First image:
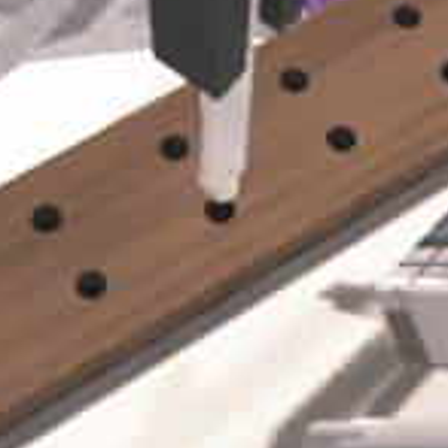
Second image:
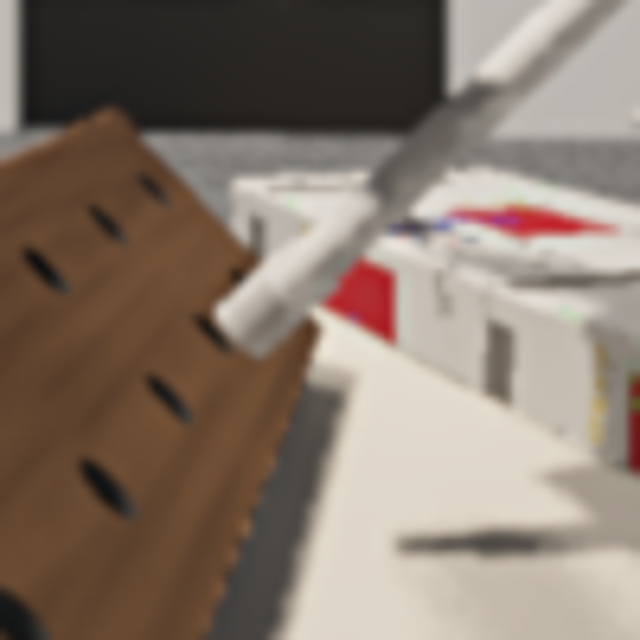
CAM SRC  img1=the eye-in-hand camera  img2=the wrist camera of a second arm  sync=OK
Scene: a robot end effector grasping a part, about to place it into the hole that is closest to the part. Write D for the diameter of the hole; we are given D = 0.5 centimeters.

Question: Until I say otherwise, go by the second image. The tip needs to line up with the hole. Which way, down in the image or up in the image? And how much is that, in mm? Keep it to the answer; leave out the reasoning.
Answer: 0.0 mm
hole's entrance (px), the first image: [220, 209]
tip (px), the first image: [221, 188]
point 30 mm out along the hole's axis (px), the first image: [226, 111]
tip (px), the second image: [239, 334]
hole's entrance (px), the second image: [169, 399]
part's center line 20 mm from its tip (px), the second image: [438, 146]
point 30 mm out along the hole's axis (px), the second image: [466, 119]
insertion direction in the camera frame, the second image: [-0.72, 0.70, 0.05]
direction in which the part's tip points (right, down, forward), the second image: [-0.72, 0.70, 0.05]
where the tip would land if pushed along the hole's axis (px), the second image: [169, 399]
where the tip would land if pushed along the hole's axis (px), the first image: [220, 209]
